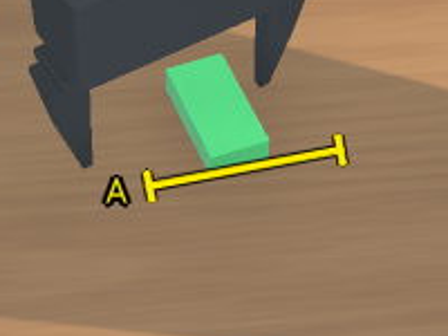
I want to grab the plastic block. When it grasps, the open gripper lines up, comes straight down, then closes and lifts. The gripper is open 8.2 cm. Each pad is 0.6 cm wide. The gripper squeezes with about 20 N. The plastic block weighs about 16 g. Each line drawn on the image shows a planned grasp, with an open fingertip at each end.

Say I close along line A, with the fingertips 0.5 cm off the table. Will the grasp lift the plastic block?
No.
